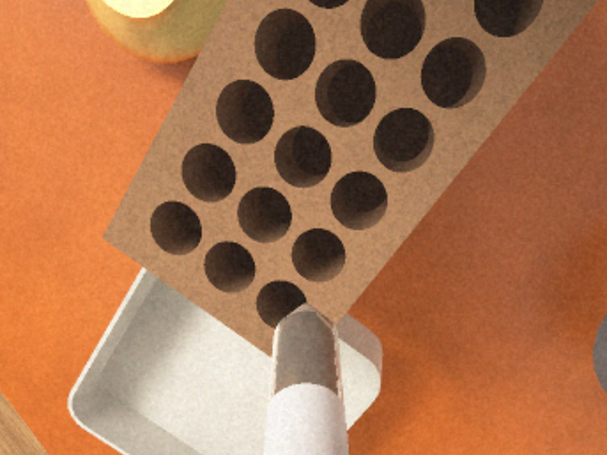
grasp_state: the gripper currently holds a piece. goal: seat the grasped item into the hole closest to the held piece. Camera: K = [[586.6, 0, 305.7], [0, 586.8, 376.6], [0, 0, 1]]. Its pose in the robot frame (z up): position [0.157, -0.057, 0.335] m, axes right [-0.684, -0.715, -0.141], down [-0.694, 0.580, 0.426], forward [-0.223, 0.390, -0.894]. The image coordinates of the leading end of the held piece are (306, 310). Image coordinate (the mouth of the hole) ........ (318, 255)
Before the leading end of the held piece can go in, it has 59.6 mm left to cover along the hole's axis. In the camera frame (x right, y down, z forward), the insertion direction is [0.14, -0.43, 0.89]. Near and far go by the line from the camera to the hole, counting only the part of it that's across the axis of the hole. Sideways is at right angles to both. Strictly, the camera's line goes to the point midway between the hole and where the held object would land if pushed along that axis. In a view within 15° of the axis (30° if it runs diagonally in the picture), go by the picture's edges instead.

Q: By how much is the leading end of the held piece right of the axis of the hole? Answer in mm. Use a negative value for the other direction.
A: 3.5
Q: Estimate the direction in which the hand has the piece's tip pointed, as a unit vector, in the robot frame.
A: [0.23, -0.03, -0.97]
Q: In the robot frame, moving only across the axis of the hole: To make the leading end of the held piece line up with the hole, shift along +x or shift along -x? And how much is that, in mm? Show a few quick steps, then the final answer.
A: Move right ≈ -3.5 mm, along [-0.93, -0.38, 0.00]
Move farther from the camera ≈ 2.9 mm, along [-0.38, 0.93, 0.00]
x: -3.5 × -0.93 + 2.9 × -0.38 = 2.2 mm
Answer: +x, 2.2 mm
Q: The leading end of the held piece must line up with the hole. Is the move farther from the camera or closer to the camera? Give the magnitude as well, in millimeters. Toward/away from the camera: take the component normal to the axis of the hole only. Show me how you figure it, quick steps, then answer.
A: Tip at (306, 310), hole at (318, 255)
Gap along the axis ≈ 59.6 mm
Pushed straight in, it lands at (331, 252)
Its miss has a component of 8.6 px closer to the camera
Scale that way ≈ 2.93 px/mm
Offset = 8.6 / 2.93 = 2.9 mm
Answer: farther, 2.9 mm
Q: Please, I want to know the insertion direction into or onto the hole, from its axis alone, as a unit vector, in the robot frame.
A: [0.00, 0.00, -1.00]
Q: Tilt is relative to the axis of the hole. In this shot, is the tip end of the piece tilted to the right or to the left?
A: It's tilted to the left.
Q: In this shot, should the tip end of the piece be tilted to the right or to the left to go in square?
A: It should be tilted to the right.
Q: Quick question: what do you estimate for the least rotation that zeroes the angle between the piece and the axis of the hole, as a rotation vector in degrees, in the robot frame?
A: [1, 13, 0]
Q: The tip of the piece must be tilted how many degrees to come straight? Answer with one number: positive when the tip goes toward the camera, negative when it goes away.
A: -6°
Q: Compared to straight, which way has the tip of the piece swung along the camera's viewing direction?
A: Toward the camera
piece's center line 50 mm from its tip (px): (306, 451)
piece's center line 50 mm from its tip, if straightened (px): (264, 406)
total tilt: 13°
